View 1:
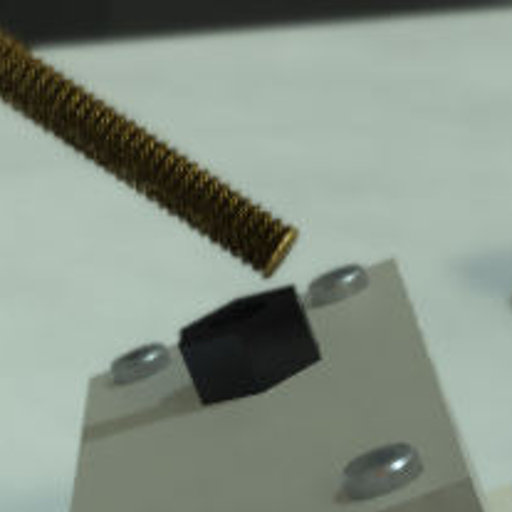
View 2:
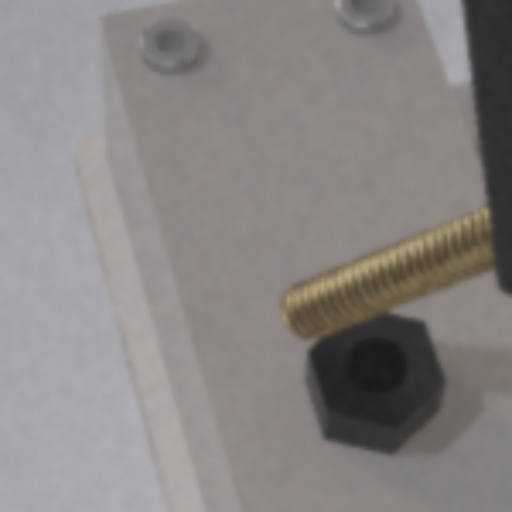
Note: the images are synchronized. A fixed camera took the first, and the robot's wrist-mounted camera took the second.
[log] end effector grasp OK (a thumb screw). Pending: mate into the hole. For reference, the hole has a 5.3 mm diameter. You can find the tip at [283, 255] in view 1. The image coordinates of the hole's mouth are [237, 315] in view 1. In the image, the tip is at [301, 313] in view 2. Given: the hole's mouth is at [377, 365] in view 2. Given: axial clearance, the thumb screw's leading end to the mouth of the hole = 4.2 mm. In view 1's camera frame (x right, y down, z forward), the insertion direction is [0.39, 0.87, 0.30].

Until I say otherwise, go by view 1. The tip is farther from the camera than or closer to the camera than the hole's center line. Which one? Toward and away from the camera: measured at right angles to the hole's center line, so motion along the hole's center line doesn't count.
Closer

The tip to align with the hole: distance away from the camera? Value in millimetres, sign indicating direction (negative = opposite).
4.7

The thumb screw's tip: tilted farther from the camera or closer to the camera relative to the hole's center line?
Closer

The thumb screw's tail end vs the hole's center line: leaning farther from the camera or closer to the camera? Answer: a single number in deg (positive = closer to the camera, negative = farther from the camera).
-21.6

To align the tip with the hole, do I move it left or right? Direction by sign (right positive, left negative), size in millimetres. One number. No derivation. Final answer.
-5.3

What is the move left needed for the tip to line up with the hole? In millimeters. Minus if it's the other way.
5.3

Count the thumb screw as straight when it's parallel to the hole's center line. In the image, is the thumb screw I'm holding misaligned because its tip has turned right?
Yes

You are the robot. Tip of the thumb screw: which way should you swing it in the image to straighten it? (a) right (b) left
b

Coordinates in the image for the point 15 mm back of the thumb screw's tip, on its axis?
[130, 153]

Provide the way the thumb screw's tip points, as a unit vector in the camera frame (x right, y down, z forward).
[0.82, 0.57, -0.12]

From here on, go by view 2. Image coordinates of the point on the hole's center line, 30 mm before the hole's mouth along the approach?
[407, 180]

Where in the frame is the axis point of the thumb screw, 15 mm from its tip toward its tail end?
[427, 262]

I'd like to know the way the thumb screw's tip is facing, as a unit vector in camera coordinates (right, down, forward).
[-0.74, 0.32, 0.59]

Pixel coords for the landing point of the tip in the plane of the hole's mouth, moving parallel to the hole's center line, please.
[298, 336]

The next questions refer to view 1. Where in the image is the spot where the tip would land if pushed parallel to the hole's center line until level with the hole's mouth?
[302, 303]
